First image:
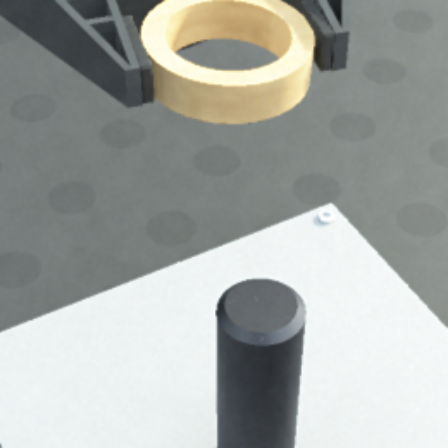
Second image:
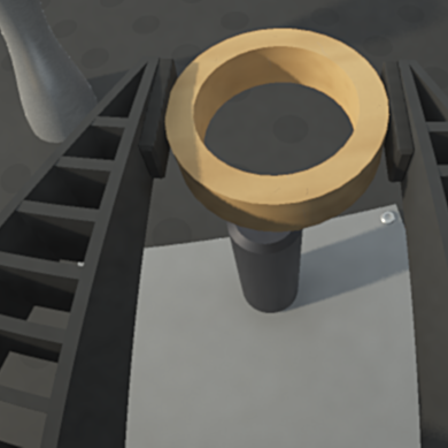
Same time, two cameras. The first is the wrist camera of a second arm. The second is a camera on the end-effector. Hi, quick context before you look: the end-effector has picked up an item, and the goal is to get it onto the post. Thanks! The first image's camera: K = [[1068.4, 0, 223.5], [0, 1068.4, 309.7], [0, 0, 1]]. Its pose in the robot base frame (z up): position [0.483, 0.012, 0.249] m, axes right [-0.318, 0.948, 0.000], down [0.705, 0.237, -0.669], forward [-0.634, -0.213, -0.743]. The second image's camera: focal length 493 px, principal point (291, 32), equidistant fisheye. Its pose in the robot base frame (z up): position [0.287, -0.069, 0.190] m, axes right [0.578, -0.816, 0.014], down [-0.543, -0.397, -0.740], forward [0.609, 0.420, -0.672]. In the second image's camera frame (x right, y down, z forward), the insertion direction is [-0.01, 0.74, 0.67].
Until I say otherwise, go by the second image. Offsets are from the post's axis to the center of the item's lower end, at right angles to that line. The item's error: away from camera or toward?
Toward the camera.
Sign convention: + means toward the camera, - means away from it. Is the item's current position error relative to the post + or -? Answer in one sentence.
The error is +.
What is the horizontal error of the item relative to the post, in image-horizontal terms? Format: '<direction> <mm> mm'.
right 3 mm
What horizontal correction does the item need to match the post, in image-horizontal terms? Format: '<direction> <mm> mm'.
left 3 mm
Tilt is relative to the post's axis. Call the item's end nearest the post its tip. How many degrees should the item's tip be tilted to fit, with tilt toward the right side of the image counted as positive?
-3°
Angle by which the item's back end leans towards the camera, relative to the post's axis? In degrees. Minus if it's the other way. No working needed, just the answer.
0
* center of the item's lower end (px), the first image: (226, 73)
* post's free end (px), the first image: (261, 304)
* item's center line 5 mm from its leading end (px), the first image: (227, 50)
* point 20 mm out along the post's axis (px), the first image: (263, 239)
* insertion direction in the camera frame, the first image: [0.00, 0.67, 0.74]
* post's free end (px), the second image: (264, 215)
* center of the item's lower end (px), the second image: (279, 139)
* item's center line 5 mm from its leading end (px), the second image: (277, 119)
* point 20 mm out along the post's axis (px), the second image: (262, 176)
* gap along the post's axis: 53 mm
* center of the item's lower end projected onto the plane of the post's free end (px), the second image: (280, 262)
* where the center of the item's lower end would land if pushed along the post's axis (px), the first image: (225, 267)
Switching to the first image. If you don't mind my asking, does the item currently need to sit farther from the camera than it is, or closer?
closer
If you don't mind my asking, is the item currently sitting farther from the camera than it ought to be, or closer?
farther
